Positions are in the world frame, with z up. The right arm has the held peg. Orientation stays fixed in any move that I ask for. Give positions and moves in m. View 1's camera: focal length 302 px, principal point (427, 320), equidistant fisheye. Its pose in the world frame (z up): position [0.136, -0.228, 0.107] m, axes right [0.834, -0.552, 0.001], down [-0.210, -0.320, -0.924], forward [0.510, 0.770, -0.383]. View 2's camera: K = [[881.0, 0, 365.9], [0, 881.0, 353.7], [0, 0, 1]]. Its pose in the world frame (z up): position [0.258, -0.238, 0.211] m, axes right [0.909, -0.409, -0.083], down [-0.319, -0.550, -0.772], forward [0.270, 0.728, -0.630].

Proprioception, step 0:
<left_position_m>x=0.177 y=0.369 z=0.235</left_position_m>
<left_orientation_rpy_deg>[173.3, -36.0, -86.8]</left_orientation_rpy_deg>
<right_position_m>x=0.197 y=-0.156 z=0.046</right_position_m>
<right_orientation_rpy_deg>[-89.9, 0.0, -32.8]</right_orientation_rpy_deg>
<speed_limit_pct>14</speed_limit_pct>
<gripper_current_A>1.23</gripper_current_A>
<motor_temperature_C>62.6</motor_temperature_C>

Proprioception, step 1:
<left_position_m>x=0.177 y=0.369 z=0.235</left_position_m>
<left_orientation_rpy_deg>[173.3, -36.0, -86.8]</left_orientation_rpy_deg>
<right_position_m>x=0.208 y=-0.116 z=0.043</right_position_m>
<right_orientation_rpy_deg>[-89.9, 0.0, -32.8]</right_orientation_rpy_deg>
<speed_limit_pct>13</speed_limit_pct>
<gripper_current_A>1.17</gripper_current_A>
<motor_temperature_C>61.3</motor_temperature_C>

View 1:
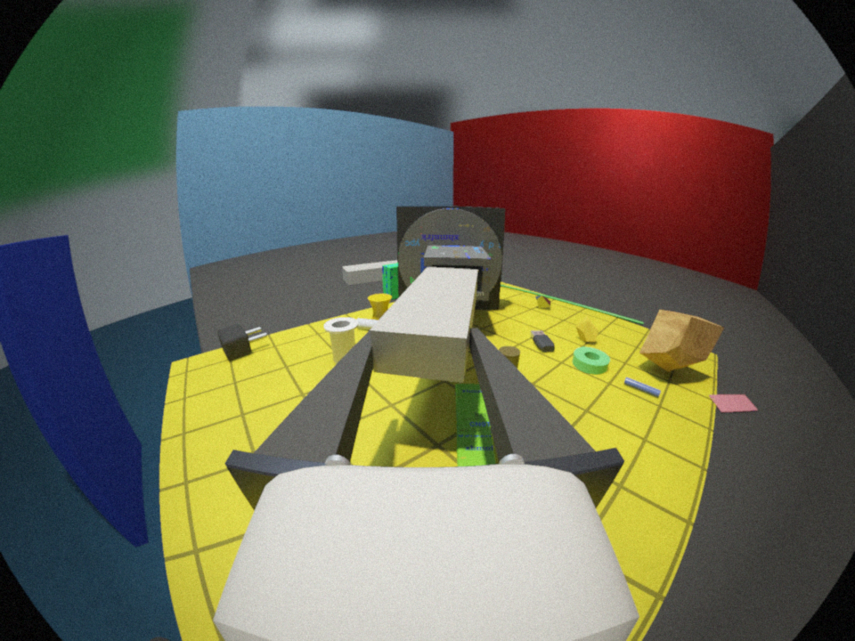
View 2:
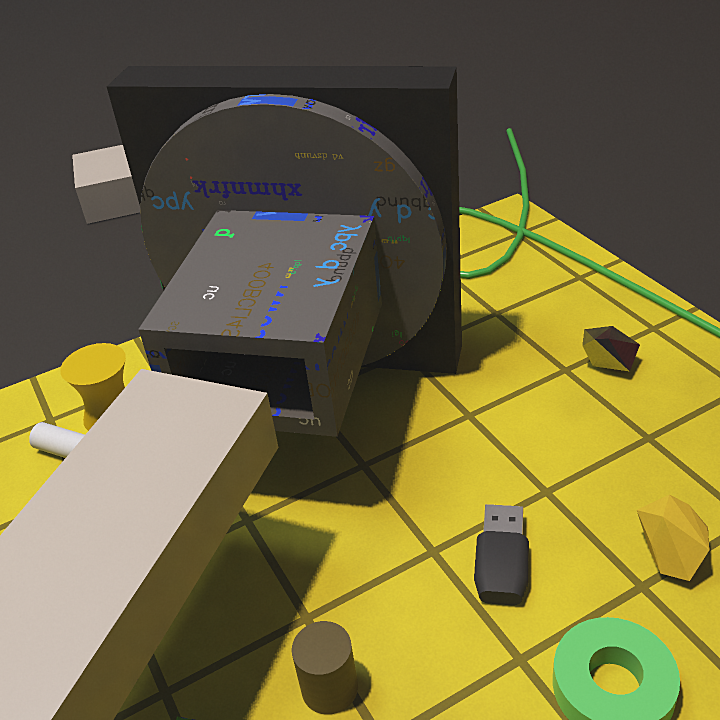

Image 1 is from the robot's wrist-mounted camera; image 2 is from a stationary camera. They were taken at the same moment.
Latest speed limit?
13%
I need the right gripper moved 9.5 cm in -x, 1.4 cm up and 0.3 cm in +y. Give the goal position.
x=0.113 y=-0.113 z=0.057
